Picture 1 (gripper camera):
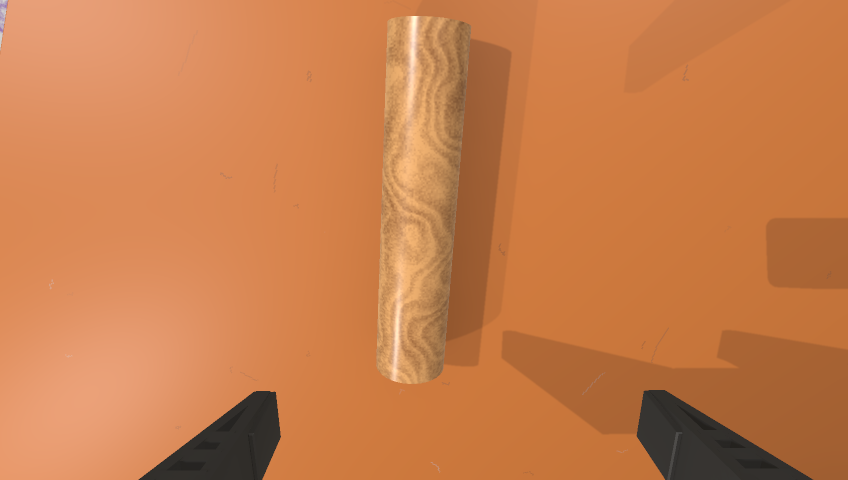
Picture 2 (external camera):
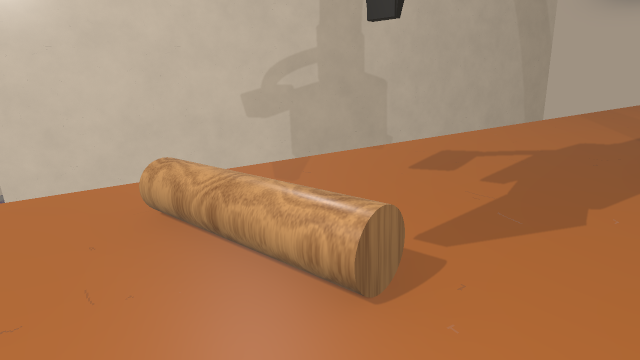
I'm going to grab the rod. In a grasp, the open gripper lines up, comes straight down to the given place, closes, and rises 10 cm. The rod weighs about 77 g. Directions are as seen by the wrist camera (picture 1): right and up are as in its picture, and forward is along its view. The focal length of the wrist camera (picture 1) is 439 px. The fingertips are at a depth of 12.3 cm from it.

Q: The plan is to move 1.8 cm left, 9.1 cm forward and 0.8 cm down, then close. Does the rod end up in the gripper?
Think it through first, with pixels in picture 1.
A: Open fingertips: (303, 356) and (511, 355)
Their height above the table: 1.6 cm
Way in: clear.
The fingers overlap it by 1.7 cm from their tips.
Width at the pads: 3.3 cm
Once gripped, the pads press on it about 5° from head-on.
Weight: about 77 g
Center of mass: (418, 212), 7.2 cm horizontally from the middle of where it's gripped
The pads can hold that.
Answer: Yes.

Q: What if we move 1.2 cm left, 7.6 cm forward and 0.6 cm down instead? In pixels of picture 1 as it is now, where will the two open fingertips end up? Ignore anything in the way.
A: (307, 361) and (531, 361)

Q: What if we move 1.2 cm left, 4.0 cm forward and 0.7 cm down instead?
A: (283, 391) and (555, 390)

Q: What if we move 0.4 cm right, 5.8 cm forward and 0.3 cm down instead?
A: (334, 366) and (579, 365)
